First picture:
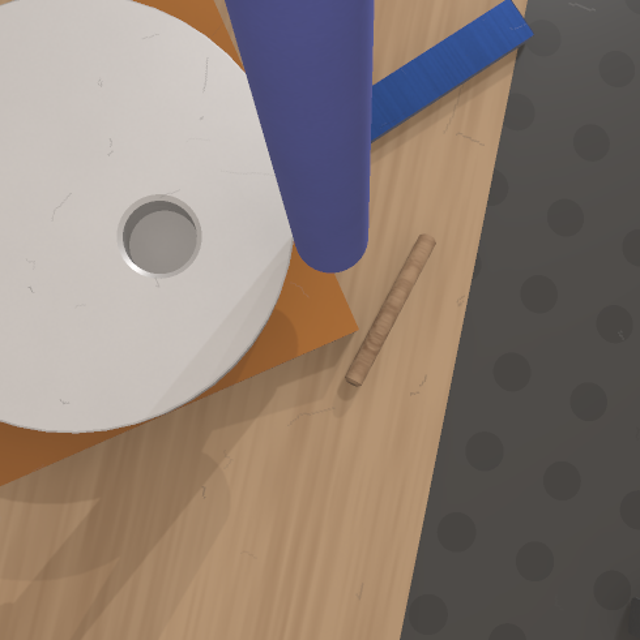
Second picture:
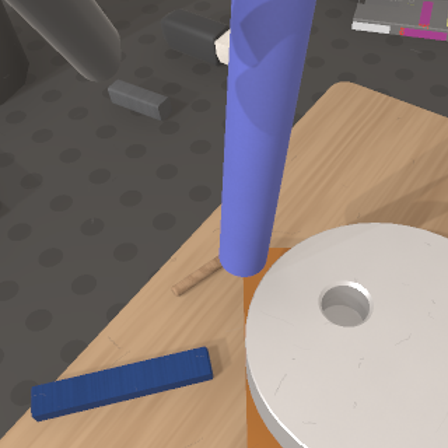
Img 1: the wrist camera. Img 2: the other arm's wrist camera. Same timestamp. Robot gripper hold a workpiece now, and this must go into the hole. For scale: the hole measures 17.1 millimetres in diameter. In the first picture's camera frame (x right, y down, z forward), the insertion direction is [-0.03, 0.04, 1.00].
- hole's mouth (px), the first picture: (159, 236)
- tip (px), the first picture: (331, 236)
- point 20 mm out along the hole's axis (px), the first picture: (150, 221)
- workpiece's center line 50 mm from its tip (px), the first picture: (322, 168)
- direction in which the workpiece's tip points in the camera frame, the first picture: [0.08, 0.13, 0.99]
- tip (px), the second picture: (243, 256)
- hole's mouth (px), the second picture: (346, 303)
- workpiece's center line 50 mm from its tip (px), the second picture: (254, 160)
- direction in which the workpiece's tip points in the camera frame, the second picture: [-0.16, 0.44, 0.88]
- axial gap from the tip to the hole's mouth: 6 mm
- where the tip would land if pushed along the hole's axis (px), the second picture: (243, 267)
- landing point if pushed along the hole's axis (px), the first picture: (329, 241)

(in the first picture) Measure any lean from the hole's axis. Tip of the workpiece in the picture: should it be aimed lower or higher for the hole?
higher

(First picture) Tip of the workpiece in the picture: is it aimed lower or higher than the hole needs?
lower

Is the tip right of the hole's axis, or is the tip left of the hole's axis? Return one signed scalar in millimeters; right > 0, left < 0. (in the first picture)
39

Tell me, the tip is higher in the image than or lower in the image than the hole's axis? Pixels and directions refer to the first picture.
lower

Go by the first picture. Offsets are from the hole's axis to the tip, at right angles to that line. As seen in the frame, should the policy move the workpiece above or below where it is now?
Above

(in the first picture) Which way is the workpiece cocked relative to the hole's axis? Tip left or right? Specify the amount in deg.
right, 6°

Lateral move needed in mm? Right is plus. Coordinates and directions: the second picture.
38 mm
